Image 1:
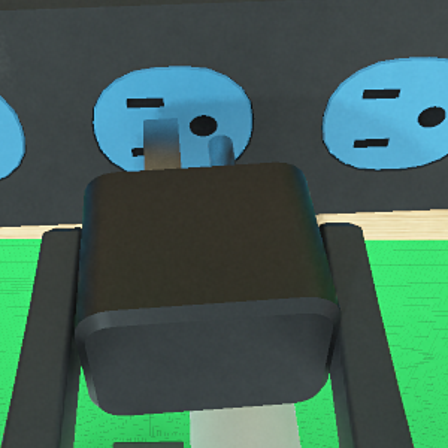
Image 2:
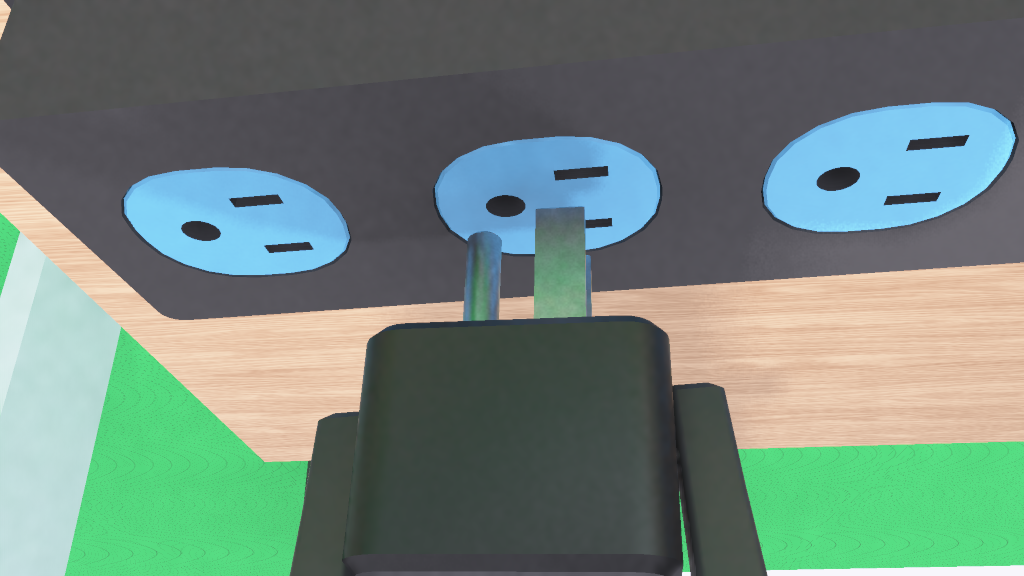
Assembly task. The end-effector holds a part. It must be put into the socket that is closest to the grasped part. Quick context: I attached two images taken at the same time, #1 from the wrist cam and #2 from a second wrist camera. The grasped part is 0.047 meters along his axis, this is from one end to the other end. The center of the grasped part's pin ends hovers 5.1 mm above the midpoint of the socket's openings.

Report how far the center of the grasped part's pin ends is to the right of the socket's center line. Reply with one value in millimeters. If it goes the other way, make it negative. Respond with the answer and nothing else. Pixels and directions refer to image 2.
-2.9
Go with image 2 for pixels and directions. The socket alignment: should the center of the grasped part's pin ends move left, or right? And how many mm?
2.9 mm right
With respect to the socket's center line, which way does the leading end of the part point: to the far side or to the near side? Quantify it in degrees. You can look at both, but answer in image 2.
0.2° to the near side
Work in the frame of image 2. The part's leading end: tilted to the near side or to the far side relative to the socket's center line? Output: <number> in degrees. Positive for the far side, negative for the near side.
-0.2
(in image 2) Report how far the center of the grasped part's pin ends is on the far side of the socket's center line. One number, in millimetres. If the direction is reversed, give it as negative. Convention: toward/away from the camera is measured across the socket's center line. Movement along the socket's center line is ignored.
0.3
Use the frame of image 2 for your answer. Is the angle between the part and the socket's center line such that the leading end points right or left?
Right
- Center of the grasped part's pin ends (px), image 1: (189, 144)
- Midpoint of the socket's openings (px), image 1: (173, 127)
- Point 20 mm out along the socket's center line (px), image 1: (175, 202)
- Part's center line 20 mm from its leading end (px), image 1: (196, 224)
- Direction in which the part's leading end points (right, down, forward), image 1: [-0.07, -0.66, 0.74]
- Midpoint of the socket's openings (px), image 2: (547, 202)
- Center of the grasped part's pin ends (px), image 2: (527, 236)
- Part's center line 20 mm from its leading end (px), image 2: (524, 371)
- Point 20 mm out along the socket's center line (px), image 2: (551, 333)
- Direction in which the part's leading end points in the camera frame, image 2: [0.03, -0.88, 0.47]
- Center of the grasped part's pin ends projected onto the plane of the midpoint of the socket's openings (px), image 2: (526, 204)
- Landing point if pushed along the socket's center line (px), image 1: (188, 126)
